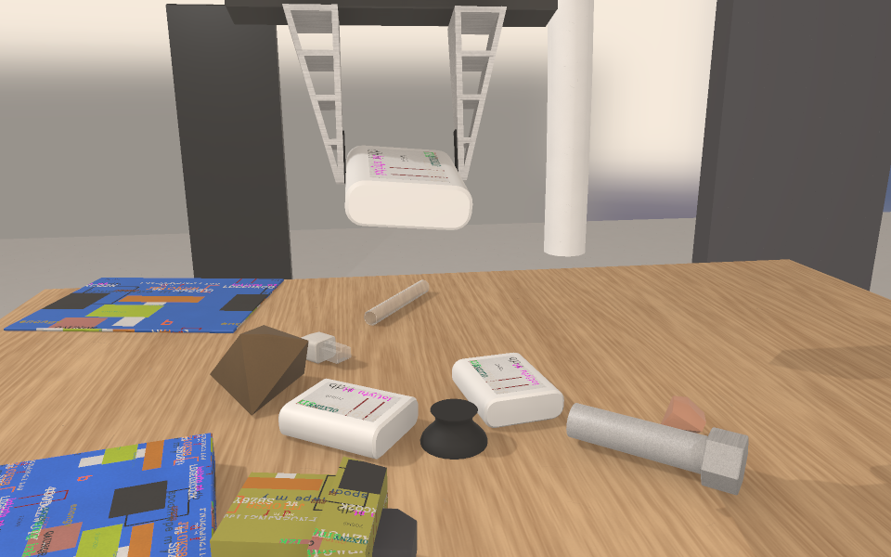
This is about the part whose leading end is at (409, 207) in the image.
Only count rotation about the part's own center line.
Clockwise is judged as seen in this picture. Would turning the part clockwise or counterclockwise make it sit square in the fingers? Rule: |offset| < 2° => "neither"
Counterclockwise

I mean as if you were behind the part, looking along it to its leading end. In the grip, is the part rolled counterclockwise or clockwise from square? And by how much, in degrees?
Counterclockwise, 5°

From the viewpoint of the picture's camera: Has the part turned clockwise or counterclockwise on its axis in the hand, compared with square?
Clockwise
